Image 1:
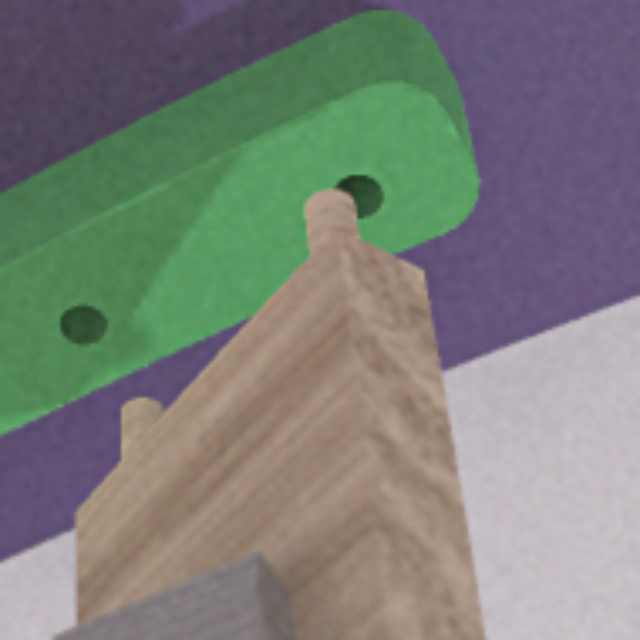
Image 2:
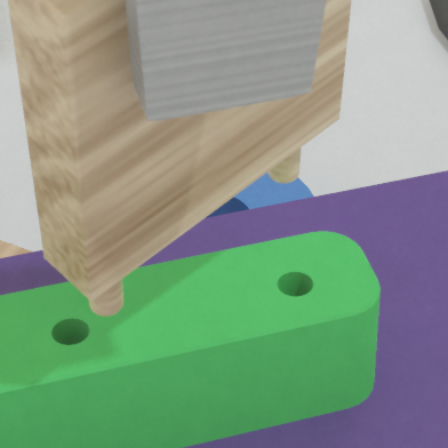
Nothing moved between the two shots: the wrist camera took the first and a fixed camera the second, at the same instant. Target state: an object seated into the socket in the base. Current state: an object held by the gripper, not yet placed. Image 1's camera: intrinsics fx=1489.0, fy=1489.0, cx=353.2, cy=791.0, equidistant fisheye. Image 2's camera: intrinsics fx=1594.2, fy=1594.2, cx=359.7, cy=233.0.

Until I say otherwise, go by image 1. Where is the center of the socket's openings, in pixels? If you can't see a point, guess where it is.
[215, 261]
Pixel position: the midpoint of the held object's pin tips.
[228, 311]
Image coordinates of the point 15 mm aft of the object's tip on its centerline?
[236, 439]
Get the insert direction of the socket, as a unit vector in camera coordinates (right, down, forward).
[-0.03, -0.79, 0.62]
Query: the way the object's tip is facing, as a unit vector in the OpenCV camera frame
[-0.09, -0.89, 0.44]
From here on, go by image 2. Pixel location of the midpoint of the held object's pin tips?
[198, 236]
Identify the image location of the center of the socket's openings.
[185, 307]
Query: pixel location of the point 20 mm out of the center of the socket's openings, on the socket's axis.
[179, 188]
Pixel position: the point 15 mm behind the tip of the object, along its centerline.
[197, 161]
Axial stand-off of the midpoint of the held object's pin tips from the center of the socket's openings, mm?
11 mm
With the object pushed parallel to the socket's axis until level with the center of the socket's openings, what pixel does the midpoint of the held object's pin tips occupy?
[200, 300]
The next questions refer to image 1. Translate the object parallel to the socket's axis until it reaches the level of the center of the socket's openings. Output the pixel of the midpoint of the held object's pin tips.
[233, 247]
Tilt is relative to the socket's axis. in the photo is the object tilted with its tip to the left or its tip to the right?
left
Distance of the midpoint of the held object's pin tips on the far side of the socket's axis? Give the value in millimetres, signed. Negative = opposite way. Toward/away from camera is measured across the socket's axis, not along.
-2
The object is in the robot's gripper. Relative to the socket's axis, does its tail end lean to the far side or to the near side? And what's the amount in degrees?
11 degrees to the far side
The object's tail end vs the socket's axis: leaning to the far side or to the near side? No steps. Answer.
Far side
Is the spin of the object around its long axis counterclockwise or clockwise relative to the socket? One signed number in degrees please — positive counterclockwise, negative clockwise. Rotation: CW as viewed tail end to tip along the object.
+27
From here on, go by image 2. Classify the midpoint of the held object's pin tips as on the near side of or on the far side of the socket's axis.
Far side
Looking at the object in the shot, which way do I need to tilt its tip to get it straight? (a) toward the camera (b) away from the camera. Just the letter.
a
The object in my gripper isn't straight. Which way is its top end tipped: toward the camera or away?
Toward the camera.
